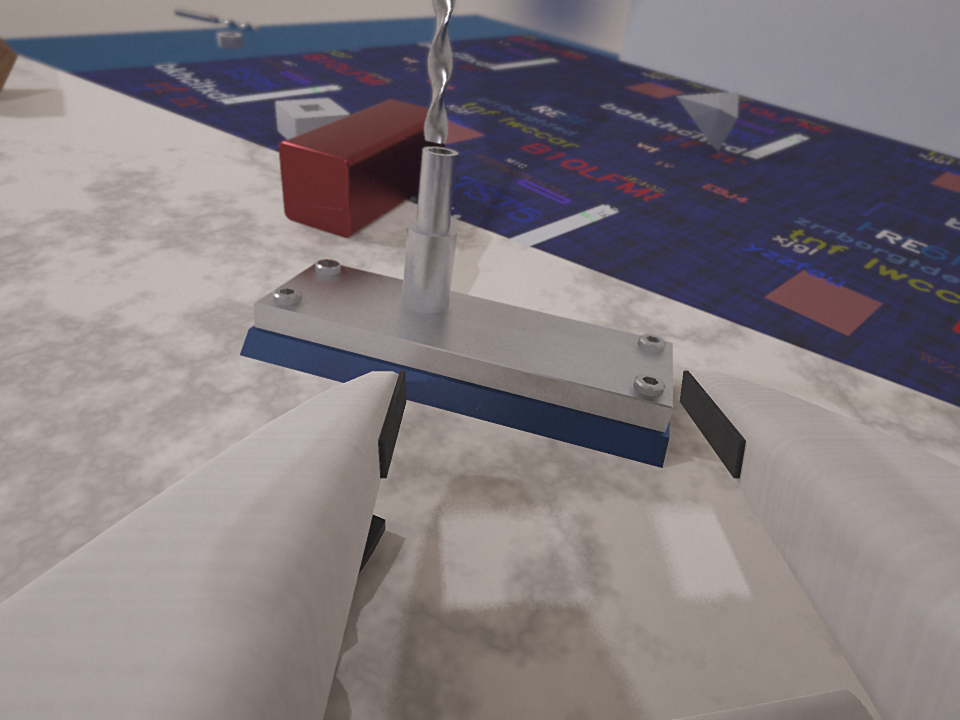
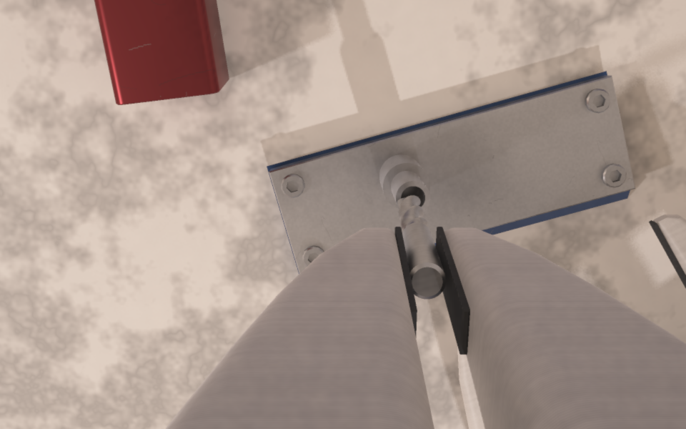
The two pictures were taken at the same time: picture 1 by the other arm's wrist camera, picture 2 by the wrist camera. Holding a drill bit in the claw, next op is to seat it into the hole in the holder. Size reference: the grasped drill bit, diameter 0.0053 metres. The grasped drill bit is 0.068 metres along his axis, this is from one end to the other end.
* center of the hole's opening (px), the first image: [440, 151]
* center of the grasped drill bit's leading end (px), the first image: [435, 141]
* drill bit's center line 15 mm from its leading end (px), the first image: [439, 67]
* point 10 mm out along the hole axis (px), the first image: [445, 104]
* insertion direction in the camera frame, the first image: [-0.13, 0.86, 0.49]
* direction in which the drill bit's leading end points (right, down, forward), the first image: [-0.10, 0.88, 0.46]
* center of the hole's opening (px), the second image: [413, 198]
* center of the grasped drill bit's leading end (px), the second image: [408, 202]
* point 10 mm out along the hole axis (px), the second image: [417, 205]
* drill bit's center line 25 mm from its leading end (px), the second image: [413, 223]
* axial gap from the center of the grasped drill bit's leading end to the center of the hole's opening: 2 mm
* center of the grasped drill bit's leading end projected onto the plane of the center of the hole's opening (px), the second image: [408, 201]
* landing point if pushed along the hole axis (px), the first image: [434, 150]
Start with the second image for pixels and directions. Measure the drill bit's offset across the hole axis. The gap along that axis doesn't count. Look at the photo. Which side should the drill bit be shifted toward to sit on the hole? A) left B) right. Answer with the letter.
B
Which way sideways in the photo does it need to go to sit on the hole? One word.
right
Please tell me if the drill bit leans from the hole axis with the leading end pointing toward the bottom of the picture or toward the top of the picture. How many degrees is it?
0 degrees
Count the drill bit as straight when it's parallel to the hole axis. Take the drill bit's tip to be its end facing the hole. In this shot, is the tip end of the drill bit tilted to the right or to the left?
It's tilted to the right.
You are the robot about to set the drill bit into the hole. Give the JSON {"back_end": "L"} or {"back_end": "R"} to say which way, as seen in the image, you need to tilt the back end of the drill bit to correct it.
{"back_end": "R"}
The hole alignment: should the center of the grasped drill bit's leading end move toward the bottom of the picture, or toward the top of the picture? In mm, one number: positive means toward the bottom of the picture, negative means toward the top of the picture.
-1
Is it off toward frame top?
No
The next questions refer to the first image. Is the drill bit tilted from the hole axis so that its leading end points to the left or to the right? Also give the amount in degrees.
2 degrees right
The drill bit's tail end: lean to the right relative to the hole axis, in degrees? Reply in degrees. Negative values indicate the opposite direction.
-2
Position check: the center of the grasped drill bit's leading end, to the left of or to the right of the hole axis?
left
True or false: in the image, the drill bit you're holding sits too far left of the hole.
True
